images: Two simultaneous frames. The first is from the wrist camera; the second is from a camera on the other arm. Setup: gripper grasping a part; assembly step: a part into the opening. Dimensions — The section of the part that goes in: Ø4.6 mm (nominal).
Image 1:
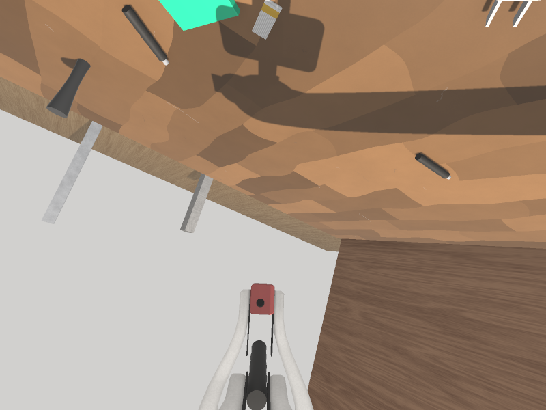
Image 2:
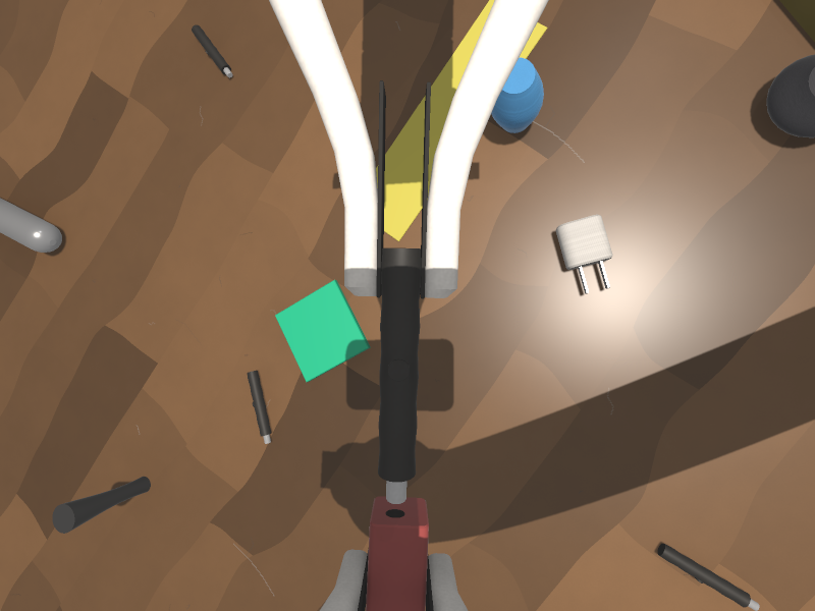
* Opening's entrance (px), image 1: (260, 302)
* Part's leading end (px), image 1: (259, 343)
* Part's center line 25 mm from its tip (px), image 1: (258, 363)
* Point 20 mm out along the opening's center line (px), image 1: (260, 305)
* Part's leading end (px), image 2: (396, 498)
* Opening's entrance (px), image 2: (395, 513)
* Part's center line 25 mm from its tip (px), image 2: (398, 391)
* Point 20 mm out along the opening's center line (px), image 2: (398, 439)
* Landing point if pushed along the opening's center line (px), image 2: (393, 556)
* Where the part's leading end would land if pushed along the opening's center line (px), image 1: (259, 339)

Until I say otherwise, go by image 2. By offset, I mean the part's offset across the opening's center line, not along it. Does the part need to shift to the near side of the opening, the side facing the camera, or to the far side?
far

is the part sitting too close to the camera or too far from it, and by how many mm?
too close to the camera, 21.6 mm

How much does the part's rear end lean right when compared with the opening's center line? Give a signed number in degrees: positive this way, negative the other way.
-1

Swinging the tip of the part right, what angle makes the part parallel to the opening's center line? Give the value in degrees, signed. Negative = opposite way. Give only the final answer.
-1

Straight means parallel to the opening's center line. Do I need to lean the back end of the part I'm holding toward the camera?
No.

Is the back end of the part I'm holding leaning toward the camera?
Yes.

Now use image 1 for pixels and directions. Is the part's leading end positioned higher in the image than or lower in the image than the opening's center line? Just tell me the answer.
Lower

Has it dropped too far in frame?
Yes
